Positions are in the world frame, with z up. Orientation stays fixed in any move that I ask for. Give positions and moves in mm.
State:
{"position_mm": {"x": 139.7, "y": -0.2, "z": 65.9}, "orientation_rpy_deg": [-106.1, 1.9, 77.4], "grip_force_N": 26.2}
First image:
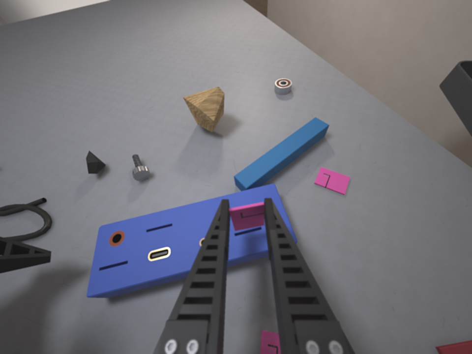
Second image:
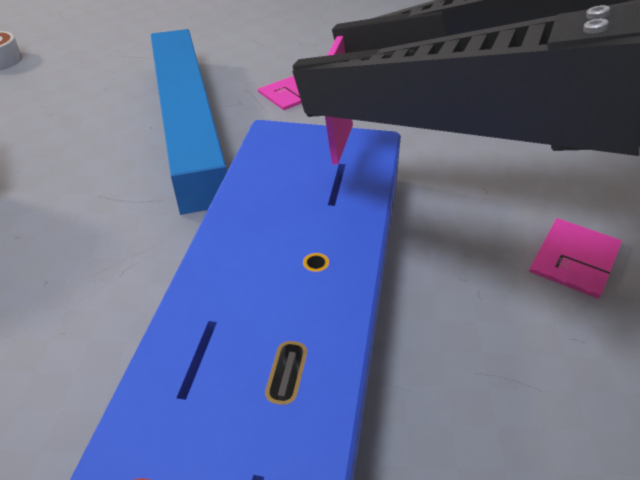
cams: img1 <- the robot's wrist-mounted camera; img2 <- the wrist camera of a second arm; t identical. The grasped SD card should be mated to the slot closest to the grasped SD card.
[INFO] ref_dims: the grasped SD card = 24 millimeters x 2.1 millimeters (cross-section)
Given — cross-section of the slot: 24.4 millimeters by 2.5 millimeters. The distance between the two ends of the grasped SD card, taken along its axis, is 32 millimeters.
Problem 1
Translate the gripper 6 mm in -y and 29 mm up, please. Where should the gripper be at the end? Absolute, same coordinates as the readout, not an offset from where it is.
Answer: {"x": 139.7, "y": -6.2, "z": 94.9}
